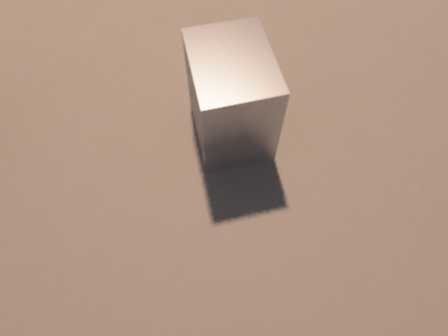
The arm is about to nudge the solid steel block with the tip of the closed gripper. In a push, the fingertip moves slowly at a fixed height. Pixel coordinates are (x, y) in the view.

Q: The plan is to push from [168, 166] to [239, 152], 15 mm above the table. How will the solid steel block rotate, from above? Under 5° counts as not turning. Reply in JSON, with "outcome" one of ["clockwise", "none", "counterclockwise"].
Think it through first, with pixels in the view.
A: In the view, it goes mostly right.
The center of mass is at [231, 98]. Projected to the push's height, it's at [230, 113].
The push's line passes below the center of mass.
Pushing right, below the center of mass, turns it counterclockwise.
Answer: {"outcome": "counterclockwise"}
